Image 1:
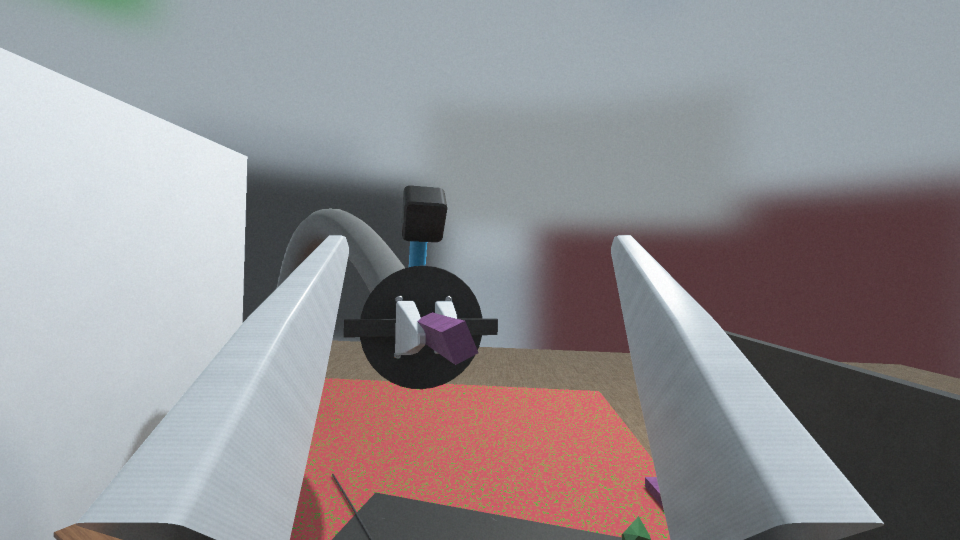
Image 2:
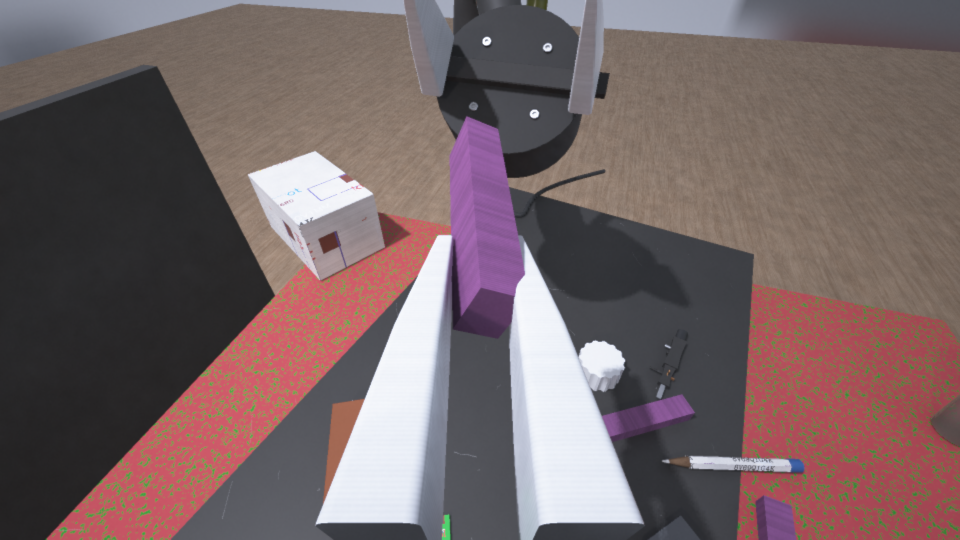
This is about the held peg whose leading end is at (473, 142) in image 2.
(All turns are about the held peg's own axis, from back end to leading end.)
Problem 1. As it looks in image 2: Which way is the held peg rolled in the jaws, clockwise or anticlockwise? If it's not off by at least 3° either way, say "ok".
Clockwise
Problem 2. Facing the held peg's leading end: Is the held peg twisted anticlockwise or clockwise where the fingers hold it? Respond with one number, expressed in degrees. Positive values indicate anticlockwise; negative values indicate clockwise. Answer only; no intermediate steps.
24
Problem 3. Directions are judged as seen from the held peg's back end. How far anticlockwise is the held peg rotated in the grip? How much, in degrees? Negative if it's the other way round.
-24
